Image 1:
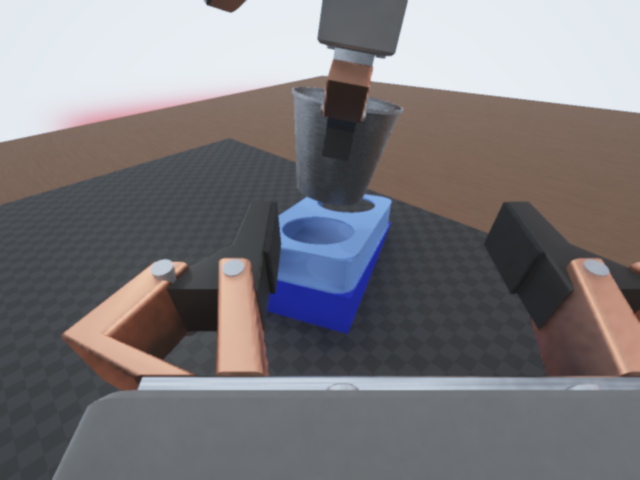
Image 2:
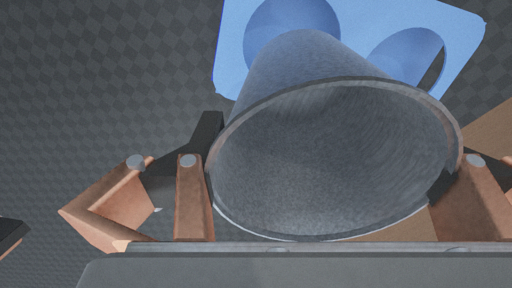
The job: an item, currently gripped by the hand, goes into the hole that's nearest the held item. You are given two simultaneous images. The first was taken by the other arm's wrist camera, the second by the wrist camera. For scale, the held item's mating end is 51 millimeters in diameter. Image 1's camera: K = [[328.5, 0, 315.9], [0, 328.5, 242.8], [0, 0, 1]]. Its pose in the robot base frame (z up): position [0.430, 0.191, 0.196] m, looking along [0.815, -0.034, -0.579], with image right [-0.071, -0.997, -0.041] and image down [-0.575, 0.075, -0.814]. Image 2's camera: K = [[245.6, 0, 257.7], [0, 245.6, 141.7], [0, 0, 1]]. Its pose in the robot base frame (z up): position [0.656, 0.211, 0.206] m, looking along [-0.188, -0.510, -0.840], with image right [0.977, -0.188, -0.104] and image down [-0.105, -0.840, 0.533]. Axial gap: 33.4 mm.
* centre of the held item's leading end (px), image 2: (299, 81)
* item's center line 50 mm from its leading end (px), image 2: (316, 151)
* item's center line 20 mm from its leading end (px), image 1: (334, 165)
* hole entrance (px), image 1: (318, 229)
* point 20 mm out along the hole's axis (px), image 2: (299, 56)
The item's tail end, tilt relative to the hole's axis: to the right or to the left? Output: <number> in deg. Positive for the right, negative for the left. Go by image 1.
7
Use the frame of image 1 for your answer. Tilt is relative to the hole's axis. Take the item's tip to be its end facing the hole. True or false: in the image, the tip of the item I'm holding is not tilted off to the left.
False
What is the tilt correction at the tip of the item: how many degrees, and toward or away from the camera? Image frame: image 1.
6° toward the camera
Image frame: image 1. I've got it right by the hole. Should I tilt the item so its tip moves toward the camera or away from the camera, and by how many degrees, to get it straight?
Tip toward the camera, 6°
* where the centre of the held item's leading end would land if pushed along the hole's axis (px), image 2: (287, 61)
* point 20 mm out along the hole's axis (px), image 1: (319, 205)
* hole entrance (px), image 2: (292, 46)
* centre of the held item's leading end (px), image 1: (330, 190)
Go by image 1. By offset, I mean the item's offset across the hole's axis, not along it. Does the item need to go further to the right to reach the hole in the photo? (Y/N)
N
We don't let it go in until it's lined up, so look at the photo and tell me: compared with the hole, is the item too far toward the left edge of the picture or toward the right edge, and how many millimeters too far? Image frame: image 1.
Toward the right edge, 8 mm
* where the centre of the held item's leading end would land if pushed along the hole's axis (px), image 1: (328, 231)
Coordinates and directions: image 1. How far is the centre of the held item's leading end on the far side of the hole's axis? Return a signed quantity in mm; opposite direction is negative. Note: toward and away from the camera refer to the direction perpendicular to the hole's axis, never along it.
-3
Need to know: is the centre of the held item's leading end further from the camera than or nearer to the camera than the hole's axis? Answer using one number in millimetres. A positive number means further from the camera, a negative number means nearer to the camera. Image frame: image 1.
-3
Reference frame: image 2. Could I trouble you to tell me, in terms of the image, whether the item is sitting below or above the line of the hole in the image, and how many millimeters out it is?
Below, 8 mm
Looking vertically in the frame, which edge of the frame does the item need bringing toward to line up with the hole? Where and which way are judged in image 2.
The top edge
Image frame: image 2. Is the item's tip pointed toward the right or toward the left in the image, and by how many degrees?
Toward the right, 5°
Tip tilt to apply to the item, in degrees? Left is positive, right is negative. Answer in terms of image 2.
+5°
